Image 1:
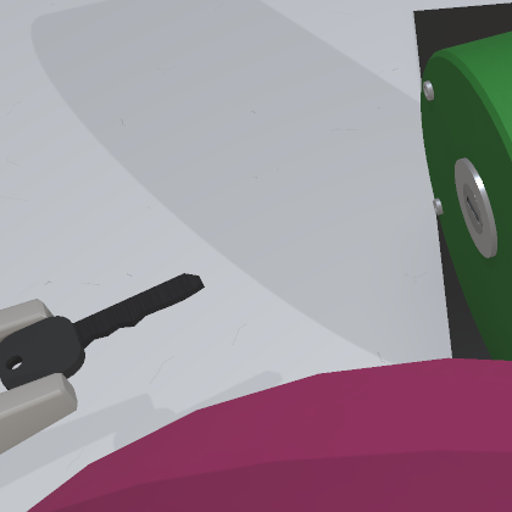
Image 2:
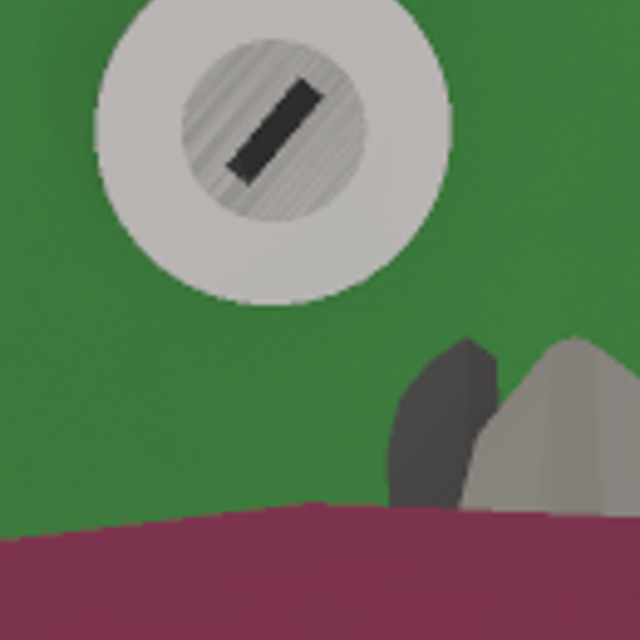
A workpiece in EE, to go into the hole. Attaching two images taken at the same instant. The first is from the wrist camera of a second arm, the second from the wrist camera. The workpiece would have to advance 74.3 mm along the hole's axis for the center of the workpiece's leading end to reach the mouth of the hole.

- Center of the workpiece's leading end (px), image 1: (201, 281)
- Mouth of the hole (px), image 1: (472, 209)
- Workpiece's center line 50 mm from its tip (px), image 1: (4, 371)
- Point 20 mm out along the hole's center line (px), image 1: (404, 230)
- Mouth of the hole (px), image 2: (274, 131)
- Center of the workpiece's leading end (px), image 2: (429, 389)
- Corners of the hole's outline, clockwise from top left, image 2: (299, 76), (324, 96), (249, 186), (224, 166)
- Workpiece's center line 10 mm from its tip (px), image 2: (430, 457)
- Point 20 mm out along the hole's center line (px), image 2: (294, 173)
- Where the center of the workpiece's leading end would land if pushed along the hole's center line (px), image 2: (312, 161)
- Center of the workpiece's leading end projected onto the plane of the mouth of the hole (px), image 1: (472, 199)
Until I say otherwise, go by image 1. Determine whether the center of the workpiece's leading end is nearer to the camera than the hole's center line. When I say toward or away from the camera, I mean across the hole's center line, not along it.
Yes
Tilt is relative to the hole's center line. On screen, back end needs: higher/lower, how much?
Higher, 8°
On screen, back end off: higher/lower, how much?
Lower, 8°
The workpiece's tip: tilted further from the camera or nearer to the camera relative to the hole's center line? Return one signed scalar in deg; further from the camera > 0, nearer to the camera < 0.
5
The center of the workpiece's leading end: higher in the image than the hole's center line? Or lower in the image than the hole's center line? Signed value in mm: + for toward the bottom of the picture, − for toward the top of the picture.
-2.6
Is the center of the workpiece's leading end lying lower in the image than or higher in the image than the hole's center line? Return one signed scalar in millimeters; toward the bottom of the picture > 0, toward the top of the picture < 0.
-2.6
